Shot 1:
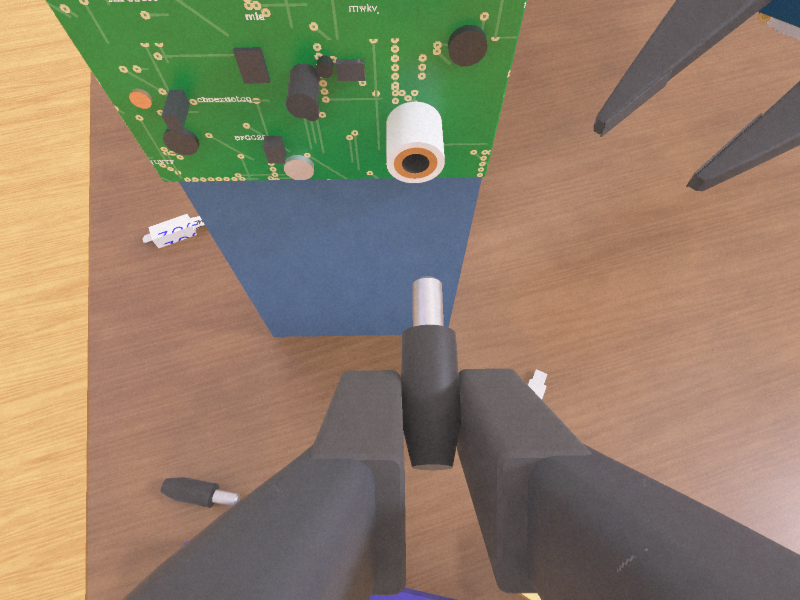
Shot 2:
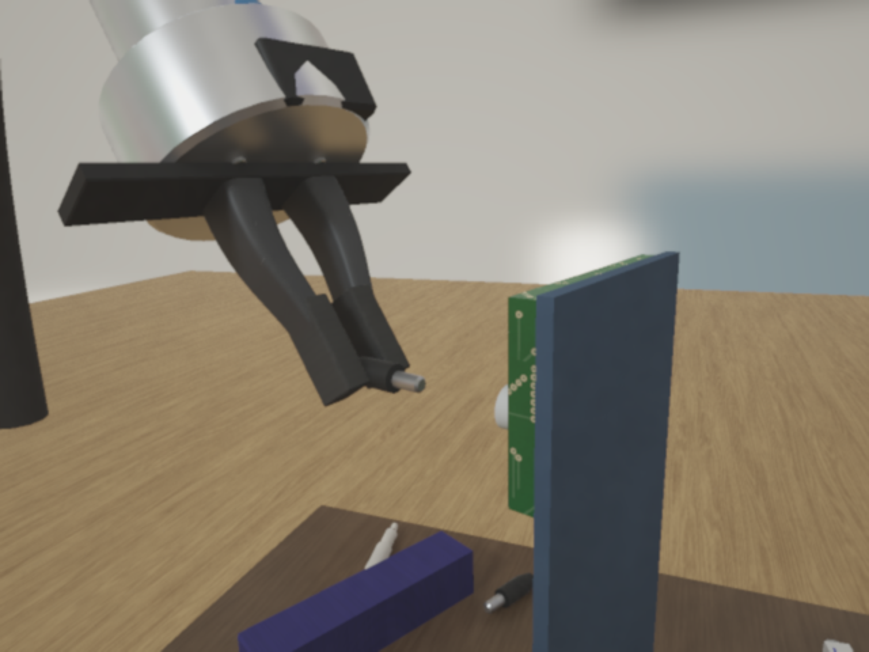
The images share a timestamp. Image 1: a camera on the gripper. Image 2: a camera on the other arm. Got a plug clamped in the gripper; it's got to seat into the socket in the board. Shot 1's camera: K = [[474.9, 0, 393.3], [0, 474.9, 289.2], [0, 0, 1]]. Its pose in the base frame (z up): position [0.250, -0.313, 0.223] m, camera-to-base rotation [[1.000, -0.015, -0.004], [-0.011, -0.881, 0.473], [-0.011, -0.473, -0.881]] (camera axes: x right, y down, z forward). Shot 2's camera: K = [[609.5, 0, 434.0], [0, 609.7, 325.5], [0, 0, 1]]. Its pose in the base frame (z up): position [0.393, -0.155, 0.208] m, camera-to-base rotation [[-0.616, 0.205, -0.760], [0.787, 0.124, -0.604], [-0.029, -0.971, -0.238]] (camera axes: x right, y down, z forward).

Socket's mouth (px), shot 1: (415, 163)
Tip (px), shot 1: (426, 281)
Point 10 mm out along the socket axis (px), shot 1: (417, 199)
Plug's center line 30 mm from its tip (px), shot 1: (431, 447)
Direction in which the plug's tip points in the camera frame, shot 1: [0.01, -0.88, 0.47]
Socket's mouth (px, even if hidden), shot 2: (506, 406)
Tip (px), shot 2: (422, 385)
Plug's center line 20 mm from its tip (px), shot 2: (375, 373)
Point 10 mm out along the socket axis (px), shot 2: (477, 399)
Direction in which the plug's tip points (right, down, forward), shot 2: [0.77, 0.13, -0.62]
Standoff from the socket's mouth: 30 mm
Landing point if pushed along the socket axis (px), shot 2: (504, 404)
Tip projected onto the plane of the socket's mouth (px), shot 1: (420, 161)
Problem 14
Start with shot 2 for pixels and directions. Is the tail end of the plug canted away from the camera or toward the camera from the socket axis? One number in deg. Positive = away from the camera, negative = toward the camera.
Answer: 1
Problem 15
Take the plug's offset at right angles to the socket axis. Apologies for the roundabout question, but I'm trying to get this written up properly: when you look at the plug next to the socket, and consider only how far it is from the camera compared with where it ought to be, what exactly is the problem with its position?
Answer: It's too close to the camera
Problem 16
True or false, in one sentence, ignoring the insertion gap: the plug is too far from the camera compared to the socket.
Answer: False, it is not too far from the camera.
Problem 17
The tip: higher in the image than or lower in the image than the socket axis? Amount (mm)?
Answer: 0 mm
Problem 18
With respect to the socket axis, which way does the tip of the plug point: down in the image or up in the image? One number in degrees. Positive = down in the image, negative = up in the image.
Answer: 0
